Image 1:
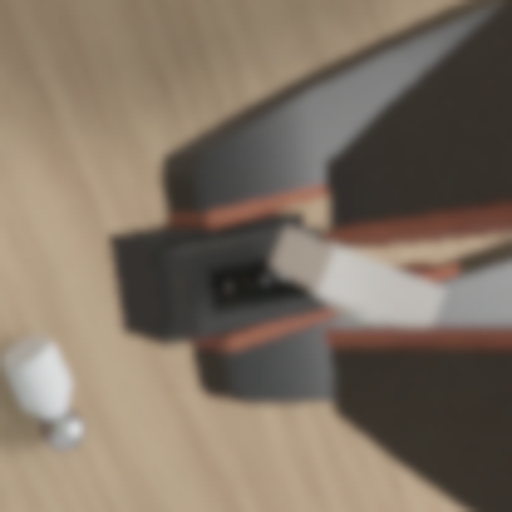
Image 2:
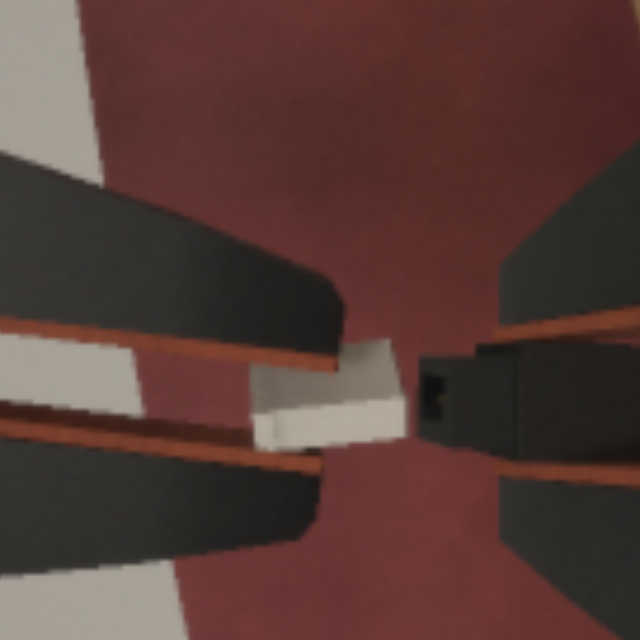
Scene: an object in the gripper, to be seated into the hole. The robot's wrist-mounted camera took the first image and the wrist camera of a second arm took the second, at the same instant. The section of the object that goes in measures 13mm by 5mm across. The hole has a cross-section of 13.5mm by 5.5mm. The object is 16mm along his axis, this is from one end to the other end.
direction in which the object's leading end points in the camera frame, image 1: [-0.33, -0.21, 0.92]
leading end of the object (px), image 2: [399, 386]
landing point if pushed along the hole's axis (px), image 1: [305, 261]
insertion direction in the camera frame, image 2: [0.98, 0.01, 0.19]

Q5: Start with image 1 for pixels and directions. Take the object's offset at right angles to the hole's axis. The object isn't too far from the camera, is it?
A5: Yes, it is.

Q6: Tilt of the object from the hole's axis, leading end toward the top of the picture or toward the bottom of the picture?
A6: up

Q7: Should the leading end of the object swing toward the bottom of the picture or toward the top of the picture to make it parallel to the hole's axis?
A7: down
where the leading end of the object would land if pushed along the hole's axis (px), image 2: [442, 387]

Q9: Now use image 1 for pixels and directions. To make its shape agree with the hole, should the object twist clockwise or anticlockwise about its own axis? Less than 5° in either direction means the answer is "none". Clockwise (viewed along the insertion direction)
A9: anticlockwise
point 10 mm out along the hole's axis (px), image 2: [345, 398]
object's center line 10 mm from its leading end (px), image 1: [358, 280]
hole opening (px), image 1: [262, 282]
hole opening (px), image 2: [431, 399]
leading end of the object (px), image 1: [323, 263]
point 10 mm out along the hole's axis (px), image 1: [298, 288]

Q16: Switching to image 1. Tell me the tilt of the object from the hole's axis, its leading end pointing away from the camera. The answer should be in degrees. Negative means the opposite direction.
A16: +3
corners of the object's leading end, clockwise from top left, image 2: [391, 339], [406, 397], [408, 437], [393, 377]

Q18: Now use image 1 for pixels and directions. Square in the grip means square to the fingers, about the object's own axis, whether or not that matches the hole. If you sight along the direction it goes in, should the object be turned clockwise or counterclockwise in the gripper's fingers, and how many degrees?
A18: Counterclockwise, 20 degrees
